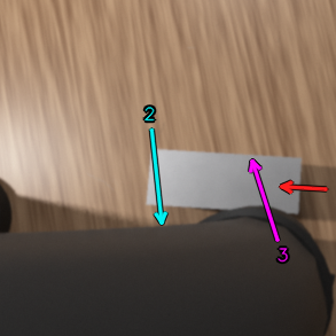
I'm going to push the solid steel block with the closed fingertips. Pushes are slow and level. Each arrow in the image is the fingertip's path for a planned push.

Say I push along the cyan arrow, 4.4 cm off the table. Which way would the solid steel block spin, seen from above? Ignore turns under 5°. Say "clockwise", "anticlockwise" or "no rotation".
anticlockwise
